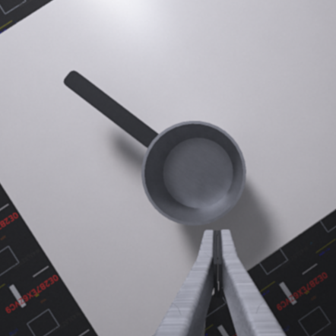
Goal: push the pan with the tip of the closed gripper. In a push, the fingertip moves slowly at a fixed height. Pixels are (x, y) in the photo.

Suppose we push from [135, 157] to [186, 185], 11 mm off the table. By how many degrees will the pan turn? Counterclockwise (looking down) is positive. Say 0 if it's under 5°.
44
